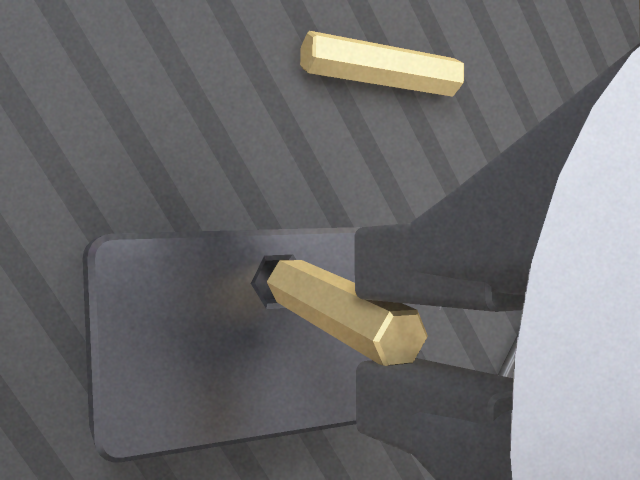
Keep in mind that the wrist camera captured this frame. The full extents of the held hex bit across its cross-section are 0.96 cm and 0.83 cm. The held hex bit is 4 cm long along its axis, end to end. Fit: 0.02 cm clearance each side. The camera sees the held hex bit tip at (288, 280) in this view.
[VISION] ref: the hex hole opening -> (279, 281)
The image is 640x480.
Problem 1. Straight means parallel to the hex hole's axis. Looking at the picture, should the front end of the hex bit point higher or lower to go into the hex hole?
lower
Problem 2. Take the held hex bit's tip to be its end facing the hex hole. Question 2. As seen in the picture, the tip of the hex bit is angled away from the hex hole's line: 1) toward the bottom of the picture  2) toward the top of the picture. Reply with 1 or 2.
2
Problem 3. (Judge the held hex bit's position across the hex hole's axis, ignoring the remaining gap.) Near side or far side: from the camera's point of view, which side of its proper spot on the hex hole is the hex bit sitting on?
Far side
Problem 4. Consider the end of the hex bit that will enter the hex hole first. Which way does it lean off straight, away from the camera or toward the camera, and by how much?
Toward the camera, 5.1°
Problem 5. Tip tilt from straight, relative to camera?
5.1° toward the camera.
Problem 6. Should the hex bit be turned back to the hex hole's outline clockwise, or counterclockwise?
counterclockwise
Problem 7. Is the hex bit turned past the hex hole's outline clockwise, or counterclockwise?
clockwise
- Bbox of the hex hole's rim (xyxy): [257, 259, 301, 303]
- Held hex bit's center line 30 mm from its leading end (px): (367, 321)
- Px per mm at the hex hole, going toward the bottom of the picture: 5.0
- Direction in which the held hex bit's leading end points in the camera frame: [-0.46, -0.17, 0.87]
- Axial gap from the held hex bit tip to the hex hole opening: 2.8 mm
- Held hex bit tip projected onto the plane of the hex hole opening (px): (283, 280)
